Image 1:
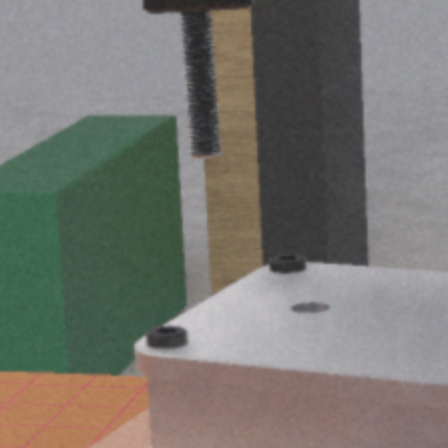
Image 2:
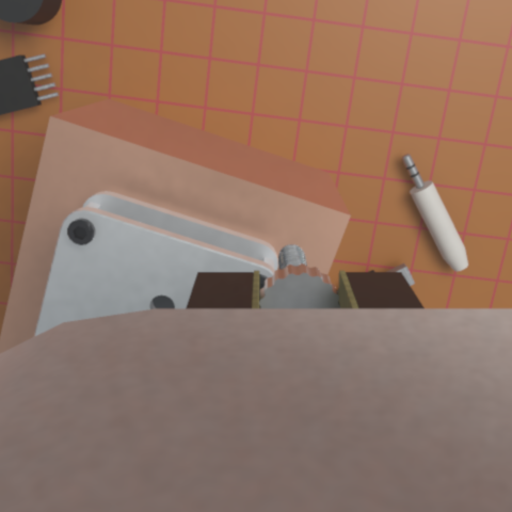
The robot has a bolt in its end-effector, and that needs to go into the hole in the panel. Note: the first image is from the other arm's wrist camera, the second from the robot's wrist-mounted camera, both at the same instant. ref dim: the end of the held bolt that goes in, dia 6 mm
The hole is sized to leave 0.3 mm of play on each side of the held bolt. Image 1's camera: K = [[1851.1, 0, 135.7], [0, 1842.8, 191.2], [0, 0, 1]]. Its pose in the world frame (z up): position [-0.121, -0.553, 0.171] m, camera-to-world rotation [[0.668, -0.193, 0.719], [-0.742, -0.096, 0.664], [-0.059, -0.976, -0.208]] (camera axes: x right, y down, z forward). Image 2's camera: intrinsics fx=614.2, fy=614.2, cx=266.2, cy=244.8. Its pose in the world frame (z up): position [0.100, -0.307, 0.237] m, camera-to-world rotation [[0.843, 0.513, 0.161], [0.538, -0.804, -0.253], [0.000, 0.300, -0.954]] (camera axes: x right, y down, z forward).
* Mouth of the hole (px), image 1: (309, 307)
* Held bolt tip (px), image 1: (205, 155)
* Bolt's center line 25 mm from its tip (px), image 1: (196, 17)
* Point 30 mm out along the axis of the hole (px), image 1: (302, 127)
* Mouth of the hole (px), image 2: (162, 306)
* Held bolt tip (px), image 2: (291, 256)
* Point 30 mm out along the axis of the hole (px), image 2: (139, 361)
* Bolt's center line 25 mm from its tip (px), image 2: (297, 298)
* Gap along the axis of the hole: 19.5 mm
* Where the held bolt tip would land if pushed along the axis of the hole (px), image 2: (288, 232)
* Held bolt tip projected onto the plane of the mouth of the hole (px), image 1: (211, 259)

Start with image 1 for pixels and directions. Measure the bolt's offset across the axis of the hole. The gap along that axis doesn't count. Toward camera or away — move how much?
34.9 mm toward the camera.

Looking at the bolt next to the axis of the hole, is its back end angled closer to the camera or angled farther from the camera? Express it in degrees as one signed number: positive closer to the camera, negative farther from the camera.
0

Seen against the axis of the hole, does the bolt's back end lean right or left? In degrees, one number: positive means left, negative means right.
1

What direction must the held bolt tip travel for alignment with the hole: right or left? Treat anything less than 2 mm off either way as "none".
Right

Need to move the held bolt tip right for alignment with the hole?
Yes
